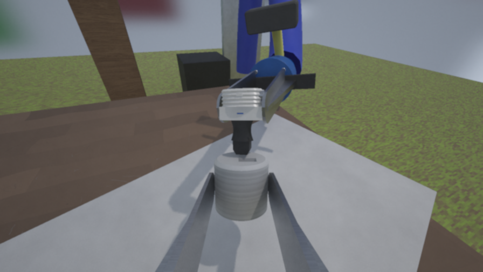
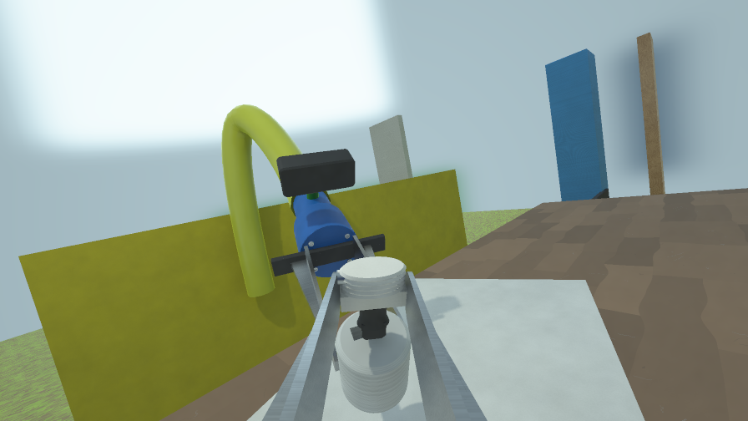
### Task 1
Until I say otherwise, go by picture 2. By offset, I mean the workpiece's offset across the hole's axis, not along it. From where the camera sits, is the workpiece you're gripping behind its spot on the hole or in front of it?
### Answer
In front
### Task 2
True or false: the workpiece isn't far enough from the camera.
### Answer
True
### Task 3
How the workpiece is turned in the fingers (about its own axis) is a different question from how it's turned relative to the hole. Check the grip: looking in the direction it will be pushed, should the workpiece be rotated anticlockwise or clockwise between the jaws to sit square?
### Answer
It should be rotated clockwise between the jaws.
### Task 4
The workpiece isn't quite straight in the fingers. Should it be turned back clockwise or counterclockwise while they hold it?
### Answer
It should be turned back clockwise, 6 degrees.
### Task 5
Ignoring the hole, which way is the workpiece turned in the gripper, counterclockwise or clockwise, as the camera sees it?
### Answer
It's turned counterclockwise in the gripper.
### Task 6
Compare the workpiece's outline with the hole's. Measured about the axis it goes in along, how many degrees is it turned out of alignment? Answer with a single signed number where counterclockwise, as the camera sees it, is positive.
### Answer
-13 degrees
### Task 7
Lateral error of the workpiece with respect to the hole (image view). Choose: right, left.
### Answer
Right
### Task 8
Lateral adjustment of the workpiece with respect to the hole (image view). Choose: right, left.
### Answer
Left
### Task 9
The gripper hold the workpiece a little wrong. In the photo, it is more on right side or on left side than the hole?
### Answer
Right side
